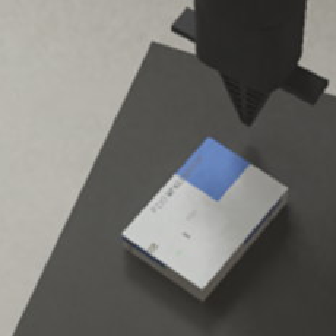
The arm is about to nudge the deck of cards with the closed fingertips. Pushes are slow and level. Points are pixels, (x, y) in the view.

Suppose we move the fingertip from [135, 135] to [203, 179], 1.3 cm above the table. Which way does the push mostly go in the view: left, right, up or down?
right

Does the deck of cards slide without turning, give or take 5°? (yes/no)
no
